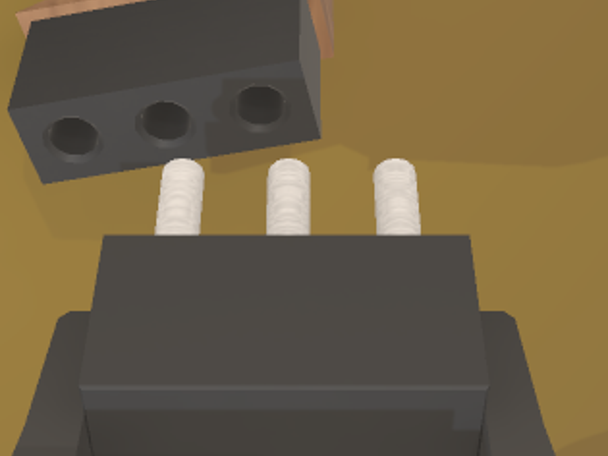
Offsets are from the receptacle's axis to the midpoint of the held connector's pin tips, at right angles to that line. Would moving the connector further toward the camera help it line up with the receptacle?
No
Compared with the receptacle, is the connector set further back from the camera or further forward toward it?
Further forward
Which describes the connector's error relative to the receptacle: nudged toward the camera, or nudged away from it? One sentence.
It's nudged toward the camera.
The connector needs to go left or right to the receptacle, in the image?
Left
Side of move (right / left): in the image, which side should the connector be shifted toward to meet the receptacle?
Left
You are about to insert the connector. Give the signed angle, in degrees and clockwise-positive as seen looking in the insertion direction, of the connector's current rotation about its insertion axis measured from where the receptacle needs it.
+12°
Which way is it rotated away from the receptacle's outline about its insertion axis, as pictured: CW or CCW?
CW
